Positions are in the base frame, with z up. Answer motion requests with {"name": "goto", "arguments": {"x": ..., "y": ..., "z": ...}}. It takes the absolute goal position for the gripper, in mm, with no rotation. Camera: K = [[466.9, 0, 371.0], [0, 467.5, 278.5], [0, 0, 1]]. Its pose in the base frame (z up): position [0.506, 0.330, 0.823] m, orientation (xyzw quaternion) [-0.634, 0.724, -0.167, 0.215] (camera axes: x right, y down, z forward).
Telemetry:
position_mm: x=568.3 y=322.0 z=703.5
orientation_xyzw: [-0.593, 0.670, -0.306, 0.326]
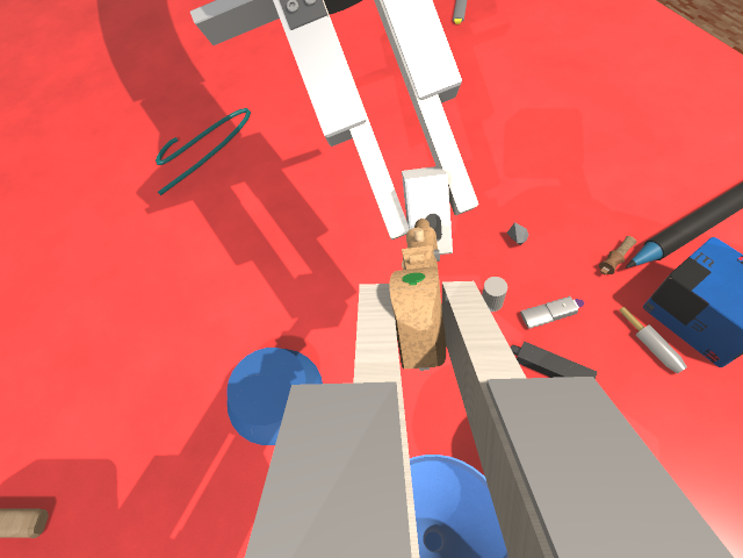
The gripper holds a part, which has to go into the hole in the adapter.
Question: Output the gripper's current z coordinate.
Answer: 703.5 mm
